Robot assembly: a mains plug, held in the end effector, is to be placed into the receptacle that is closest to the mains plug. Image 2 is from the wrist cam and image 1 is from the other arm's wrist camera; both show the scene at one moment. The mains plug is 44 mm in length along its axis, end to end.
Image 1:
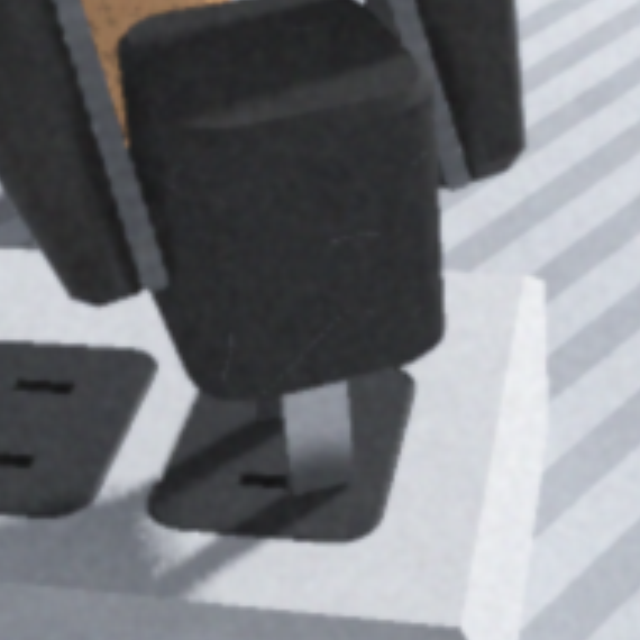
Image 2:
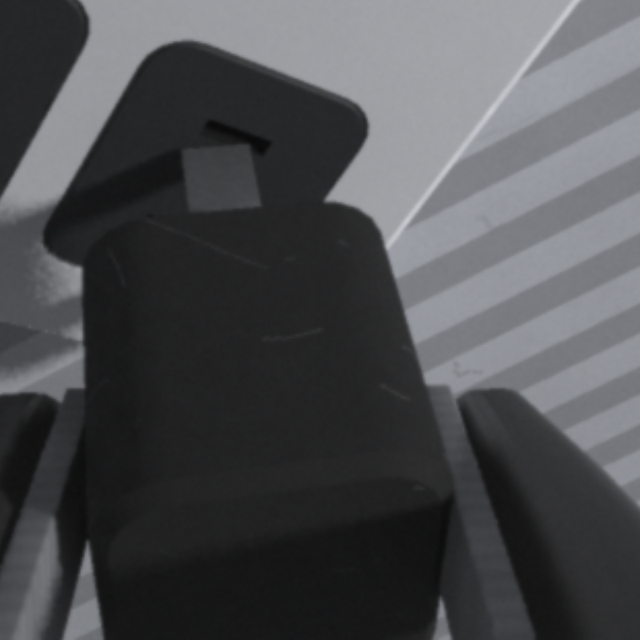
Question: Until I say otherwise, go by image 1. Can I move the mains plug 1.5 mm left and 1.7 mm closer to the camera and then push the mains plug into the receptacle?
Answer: No. That move goes the wrong way. Turn the mains plug 29° clockwise, as seen from its back end. Move the mains plug 1.5 mm left and 1.7 mm farther from the camera. Then guide it straight in.
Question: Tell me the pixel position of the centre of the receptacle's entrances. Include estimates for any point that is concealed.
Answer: (286,441)
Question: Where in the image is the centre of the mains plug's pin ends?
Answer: (302,449)
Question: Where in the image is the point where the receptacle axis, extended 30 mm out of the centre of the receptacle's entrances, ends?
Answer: (261,184)
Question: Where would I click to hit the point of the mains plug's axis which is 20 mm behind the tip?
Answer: (287,279)
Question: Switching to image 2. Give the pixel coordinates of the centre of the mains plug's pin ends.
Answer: (217,201)
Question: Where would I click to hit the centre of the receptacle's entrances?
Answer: (205,185)
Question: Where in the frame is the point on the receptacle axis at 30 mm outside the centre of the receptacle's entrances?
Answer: (238,430)
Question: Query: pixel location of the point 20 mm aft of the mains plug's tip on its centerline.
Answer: (240,353)
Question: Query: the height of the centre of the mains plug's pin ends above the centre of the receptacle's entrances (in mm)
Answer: 0.2
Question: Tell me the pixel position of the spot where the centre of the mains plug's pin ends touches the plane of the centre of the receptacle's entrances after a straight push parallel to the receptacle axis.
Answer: (217,200)
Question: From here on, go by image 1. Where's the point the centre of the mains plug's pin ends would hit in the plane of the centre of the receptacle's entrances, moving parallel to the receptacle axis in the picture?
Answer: (302,450)
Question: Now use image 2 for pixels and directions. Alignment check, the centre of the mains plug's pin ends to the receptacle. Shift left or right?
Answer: left
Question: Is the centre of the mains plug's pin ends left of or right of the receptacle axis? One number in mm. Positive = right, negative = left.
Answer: 0.9
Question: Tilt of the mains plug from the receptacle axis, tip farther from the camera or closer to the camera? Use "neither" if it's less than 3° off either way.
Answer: neither
